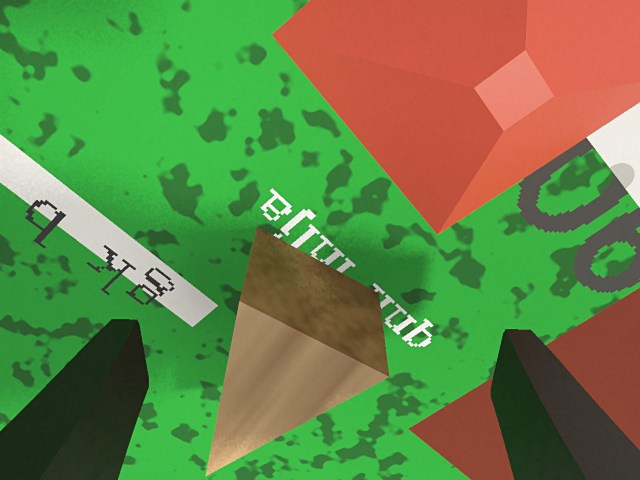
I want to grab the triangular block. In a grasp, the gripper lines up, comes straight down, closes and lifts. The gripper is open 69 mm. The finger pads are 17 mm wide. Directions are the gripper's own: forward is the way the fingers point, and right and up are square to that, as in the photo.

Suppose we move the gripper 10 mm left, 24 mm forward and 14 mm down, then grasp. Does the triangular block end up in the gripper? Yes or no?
Yes

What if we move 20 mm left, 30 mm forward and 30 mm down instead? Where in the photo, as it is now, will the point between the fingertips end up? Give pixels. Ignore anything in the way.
(246, 364)

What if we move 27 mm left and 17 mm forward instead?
(199, 301)

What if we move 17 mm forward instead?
(321, 304)

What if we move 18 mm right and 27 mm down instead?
(402, 451)

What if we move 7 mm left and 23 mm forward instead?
(291, 288)
